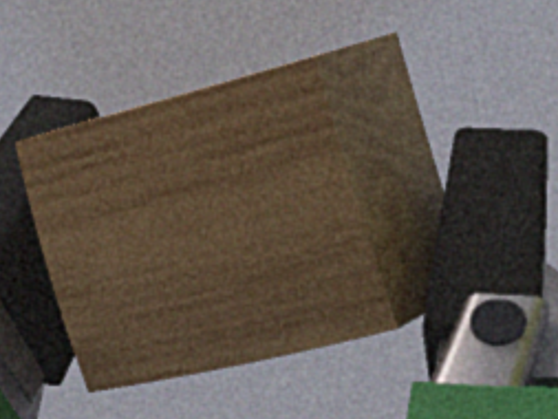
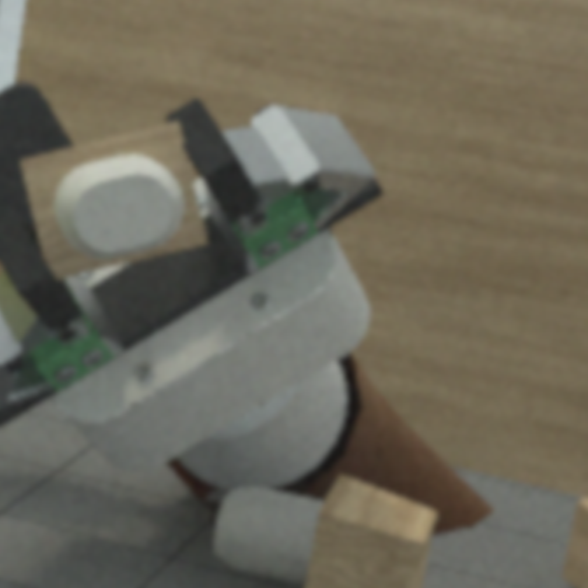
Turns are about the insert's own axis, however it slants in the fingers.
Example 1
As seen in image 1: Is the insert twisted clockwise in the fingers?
no
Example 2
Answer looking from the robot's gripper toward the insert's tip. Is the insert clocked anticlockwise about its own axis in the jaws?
yes
